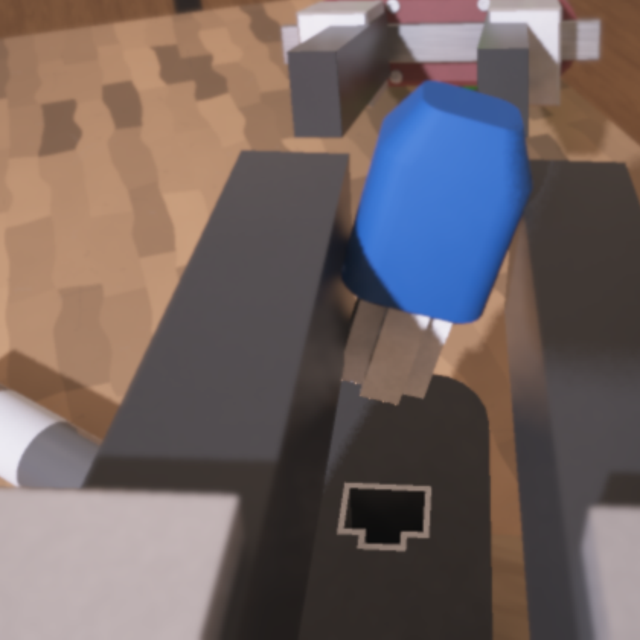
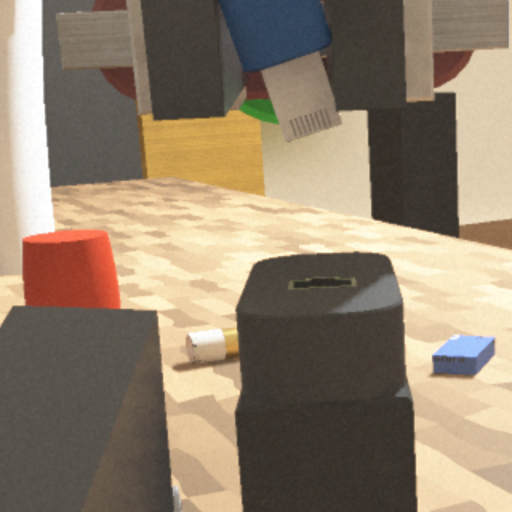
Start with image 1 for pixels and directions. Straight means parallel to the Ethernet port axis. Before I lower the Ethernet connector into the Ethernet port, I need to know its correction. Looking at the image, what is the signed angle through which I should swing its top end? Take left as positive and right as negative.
16°
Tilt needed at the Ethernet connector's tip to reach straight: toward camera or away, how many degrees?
Away, 7°
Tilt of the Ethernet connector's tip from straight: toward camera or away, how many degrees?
Toward, 7°
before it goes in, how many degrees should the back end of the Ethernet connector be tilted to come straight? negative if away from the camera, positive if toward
+7°
